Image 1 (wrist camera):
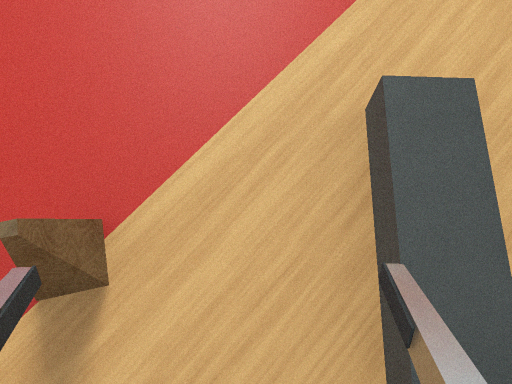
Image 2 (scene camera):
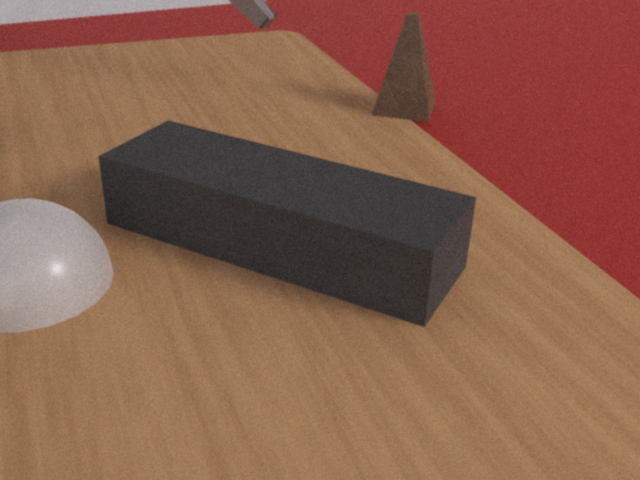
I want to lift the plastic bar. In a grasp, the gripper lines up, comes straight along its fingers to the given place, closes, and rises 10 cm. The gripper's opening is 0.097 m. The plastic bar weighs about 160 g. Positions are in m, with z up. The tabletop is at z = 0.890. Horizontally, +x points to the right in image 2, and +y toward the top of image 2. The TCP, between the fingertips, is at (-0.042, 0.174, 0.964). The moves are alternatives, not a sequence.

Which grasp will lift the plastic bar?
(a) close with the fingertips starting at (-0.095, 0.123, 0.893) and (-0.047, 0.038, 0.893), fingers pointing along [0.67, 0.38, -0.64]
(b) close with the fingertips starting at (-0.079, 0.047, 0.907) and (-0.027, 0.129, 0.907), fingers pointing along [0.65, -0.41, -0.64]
(b)
